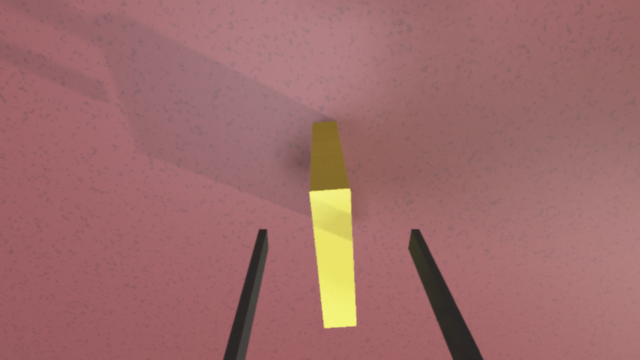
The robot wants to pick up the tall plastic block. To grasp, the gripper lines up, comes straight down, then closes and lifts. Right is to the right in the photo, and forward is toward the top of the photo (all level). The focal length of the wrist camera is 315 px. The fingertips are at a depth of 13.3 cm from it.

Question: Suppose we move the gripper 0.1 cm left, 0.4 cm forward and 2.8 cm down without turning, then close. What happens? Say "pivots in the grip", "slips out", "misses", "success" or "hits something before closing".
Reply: success
